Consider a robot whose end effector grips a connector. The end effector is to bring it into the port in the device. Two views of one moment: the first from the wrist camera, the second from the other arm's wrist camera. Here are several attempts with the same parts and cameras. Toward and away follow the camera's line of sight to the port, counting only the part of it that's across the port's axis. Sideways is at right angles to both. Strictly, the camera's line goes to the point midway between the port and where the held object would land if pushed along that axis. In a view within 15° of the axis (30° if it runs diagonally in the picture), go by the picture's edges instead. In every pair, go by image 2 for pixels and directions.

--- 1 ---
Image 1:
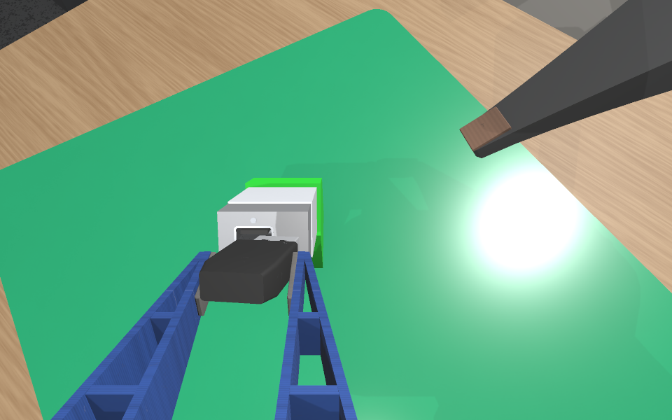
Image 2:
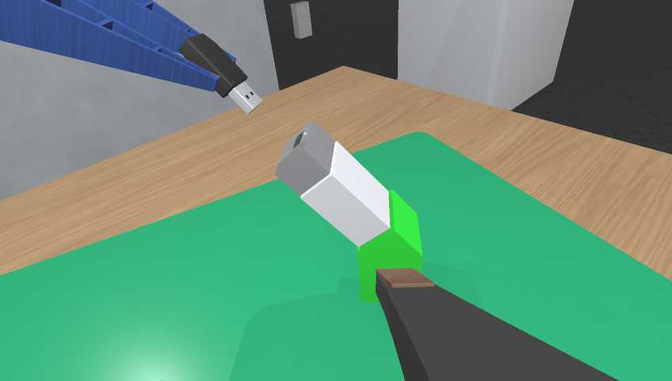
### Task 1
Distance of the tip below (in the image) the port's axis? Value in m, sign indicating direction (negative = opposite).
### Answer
0.0024
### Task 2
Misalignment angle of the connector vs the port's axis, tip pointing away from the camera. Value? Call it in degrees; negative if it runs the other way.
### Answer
-8
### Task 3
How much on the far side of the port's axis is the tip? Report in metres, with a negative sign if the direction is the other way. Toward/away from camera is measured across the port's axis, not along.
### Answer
-0.0126
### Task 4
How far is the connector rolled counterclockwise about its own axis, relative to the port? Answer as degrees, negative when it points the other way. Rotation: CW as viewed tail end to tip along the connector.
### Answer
0
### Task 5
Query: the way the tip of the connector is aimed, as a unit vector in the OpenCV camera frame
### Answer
[0.67, 0.70, 0.26]

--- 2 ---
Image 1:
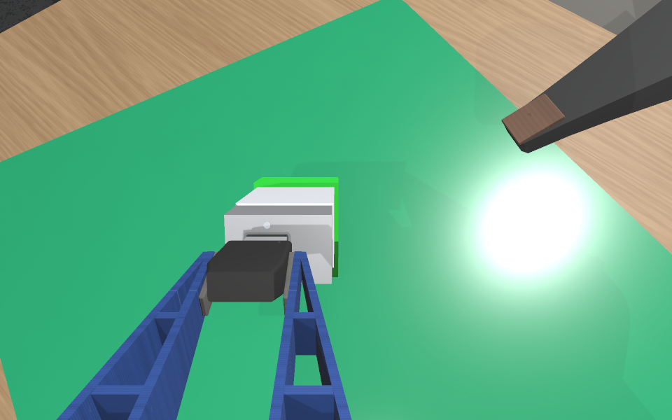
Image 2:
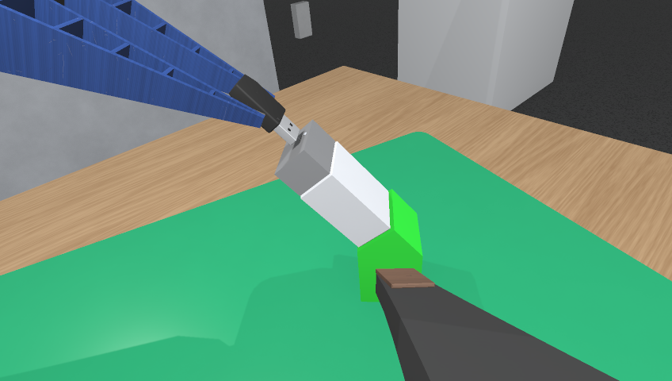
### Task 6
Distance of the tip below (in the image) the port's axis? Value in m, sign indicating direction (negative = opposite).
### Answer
0.0000
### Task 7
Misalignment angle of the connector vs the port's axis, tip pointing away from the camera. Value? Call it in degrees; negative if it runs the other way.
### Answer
0
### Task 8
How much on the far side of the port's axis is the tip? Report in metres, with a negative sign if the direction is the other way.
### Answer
0.0000
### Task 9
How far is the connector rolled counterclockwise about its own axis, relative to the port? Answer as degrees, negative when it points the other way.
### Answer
0
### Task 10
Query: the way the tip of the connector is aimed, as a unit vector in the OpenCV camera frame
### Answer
[0.69, 0.61, 0.39]

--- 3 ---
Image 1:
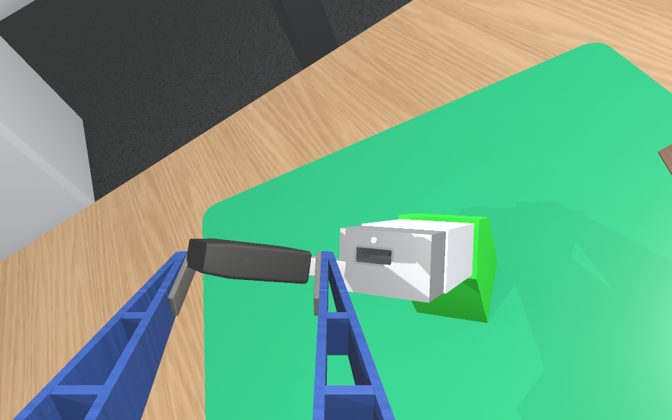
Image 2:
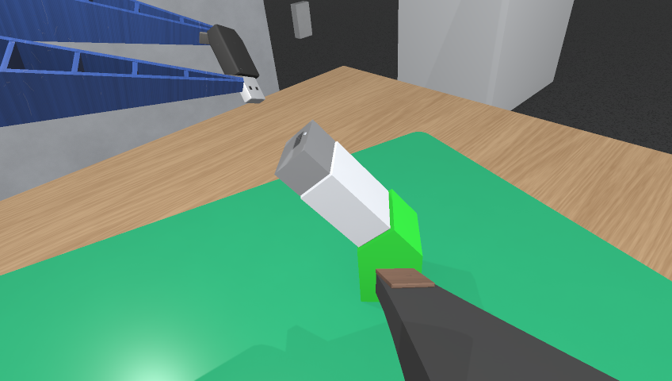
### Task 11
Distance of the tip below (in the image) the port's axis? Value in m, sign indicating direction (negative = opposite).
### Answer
0.0001
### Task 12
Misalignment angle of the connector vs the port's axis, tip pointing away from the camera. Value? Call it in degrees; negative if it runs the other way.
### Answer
-24
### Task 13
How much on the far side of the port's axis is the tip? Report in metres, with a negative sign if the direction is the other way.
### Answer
-0.0001
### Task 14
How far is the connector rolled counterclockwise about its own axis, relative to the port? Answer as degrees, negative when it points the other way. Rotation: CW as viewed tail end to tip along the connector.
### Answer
0
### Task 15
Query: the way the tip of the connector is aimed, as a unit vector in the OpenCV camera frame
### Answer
[0.44, 0.90, -0.01]

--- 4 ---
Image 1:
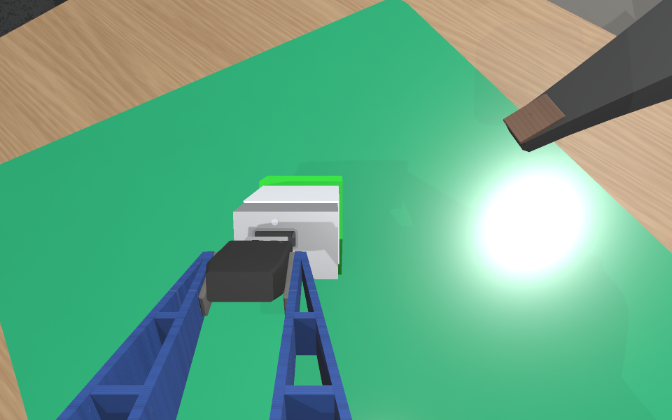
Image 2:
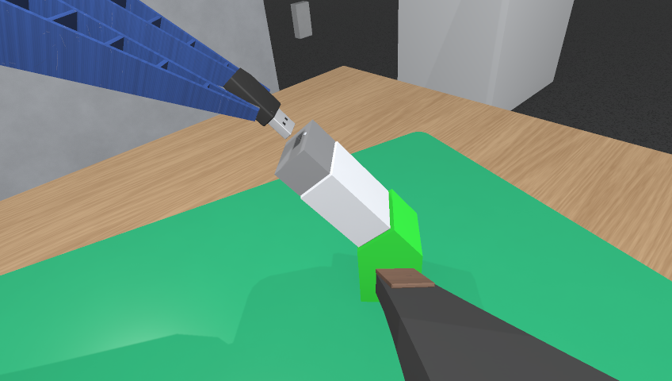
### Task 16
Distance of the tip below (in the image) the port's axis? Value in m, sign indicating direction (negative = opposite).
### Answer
-0.0005
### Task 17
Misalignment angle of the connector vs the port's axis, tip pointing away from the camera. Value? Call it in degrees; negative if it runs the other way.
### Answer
-1
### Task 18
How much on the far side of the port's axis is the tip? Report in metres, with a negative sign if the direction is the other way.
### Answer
0.0014
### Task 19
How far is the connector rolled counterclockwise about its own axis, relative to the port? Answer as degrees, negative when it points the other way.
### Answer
0
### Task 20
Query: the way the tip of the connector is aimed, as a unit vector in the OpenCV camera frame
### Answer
[0.69, 0.62, 0.38]

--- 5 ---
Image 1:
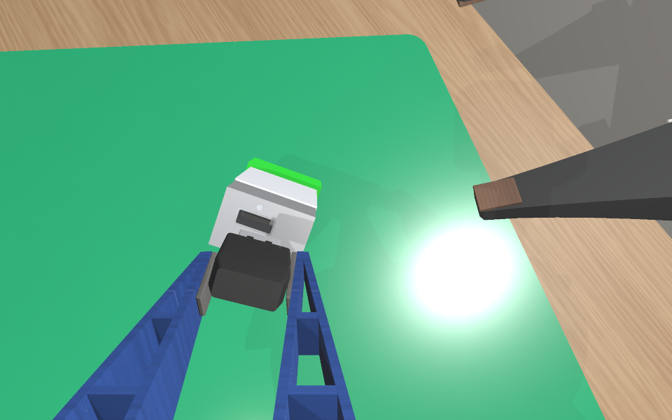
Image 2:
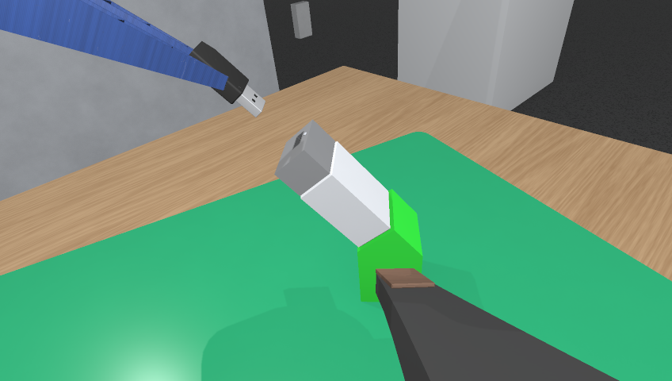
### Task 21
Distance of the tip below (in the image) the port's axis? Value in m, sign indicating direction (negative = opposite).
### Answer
0.0013
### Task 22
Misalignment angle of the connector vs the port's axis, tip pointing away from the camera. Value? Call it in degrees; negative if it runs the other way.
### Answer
3
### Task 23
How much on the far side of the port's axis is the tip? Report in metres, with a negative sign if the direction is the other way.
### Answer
-0.0039
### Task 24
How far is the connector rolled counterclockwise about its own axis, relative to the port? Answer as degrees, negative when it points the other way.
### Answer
3
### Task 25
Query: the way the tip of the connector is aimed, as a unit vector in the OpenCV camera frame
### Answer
[0.69, 0.58, 0.43]

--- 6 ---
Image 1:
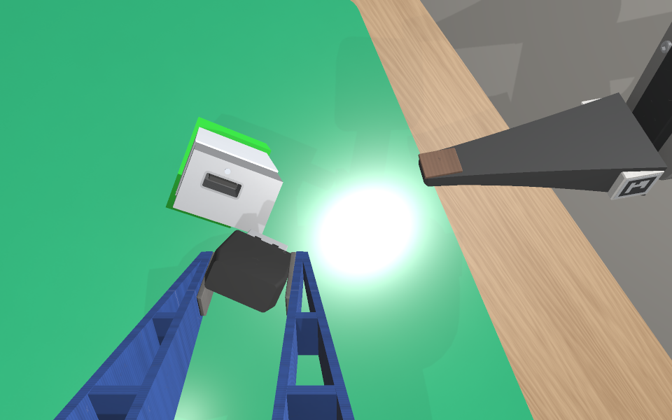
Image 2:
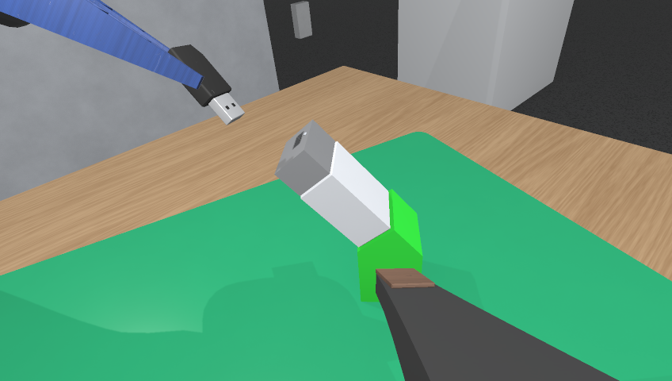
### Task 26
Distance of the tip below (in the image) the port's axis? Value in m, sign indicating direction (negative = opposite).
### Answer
0.0124
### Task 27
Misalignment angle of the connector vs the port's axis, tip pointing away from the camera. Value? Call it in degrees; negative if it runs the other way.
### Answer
-13
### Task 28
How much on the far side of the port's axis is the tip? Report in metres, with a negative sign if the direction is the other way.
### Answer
-0.0102
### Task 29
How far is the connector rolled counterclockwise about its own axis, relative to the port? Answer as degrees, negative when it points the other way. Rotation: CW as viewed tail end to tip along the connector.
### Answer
-2
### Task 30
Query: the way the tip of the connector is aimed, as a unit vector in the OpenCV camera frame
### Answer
[0.63, 0.75, 0.17]
